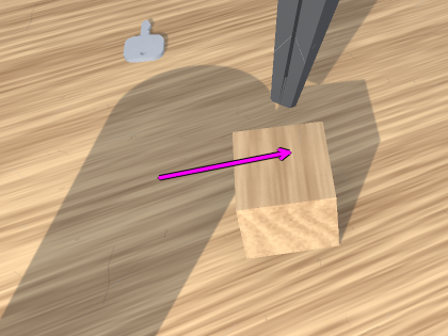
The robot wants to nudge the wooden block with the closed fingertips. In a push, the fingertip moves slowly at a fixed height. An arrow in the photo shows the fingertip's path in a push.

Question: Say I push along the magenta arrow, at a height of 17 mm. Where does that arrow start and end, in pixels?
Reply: From (160, 177) to (288, 152)

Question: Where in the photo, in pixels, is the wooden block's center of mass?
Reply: (285, 188)

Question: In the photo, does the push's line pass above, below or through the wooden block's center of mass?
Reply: Above it

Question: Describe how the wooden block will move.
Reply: It slides, and turns clockwise by about 45° (seen from above).
